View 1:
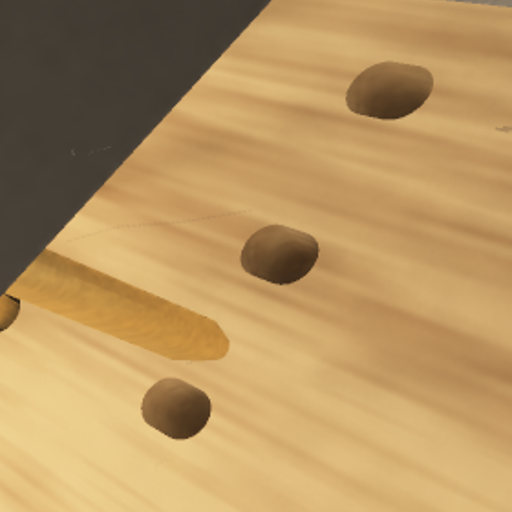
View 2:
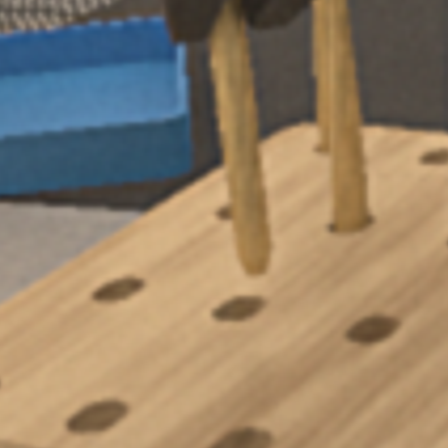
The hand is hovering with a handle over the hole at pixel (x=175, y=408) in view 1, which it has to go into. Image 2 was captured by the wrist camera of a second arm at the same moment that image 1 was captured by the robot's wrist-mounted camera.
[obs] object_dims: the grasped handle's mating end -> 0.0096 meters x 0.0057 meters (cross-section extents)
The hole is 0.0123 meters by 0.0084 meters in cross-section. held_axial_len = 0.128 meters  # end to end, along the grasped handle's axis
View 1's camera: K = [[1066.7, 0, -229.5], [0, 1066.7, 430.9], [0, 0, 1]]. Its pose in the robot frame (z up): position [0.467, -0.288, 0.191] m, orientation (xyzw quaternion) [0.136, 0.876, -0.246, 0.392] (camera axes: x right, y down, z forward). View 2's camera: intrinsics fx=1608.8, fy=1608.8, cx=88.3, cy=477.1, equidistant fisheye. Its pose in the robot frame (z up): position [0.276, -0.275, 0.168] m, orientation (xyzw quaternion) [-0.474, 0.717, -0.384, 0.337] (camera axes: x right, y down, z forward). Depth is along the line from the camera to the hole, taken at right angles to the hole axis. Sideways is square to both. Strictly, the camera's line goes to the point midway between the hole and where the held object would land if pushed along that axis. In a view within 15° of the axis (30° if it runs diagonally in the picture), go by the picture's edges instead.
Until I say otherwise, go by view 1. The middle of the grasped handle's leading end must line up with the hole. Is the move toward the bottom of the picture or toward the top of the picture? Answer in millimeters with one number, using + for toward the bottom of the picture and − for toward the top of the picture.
10
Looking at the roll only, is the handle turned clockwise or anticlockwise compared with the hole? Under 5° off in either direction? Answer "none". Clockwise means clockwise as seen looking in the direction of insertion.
anticlockwise
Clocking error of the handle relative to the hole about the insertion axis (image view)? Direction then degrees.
CCW 21.9 deg
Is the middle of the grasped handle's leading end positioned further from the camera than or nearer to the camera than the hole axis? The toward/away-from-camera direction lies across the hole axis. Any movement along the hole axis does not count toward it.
nearer
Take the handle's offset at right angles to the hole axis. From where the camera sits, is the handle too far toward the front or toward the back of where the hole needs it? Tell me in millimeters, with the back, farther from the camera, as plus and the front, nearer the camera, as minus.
-7 mm
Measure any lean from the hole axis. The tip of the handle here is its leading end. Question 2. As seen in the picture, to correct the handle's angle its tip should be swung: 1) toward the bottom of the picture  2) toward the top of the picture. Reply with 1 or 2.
1
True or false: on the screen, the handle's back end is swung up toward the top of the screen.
False
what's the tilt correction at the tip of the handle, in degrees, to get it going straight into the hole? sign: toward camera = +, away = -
-9.3°
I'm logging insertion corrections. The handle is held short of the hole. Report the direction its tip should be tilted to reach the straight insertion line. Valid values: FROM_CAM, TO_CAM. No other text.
FROM_CAM
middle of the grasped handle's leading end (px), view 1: (212, 348)
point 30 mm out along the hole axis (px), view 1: (56, 333)
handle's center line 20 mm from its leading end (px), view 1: (103, 303)
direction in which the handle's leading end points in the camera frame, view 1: [0.88, 0.27, 0.39]
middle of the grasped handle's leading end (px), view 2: (257, 273)
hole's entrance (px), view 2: (239, 308)
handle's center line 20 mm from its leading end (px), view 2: (243, 158)
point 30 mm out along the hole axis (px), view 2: (225, 151)
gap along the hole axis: 11 mm
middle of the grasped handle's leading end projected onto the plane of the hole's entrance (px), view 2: (262, 333)
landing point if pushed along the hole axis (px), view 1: (253, 377)
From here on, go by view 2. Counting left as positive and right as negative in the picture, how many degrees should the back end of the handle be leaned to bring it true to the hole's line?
-2.0°
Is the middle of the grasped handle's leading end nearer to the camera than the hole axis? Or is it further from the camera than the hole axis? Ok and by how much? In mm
12 mm nearer
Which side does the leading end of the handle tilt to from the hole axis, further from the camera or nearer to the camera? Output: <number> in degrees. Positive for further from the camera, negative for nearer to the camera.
-12.9
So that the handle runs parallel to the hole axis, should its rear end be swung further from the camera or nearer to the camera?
nearer
